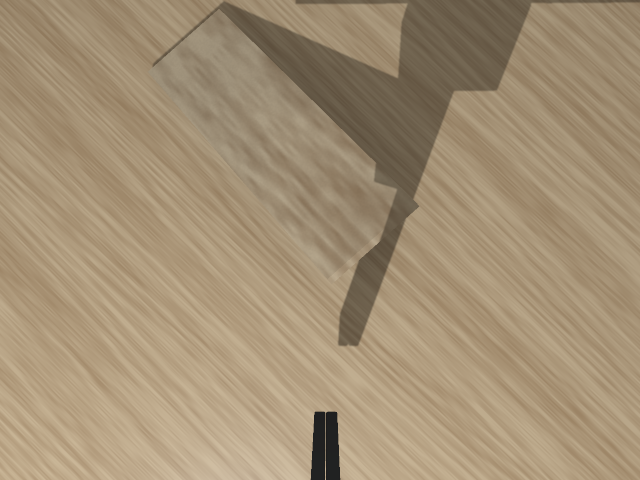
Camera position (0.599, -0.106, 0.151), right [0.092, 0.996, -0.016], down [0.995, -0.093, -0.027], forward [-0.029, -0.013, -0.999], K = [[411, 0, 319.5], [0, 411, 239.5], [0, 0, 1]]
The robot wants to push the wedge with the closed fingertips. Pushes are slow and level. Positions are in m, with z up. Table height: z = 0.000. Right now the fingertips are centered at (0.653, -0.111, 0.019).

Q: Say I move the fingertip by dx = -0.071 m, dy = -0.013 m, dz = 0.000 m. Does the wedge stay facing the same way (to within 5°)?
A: Yes.

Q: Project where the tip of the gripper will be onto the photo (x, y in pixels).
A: (264, 204)
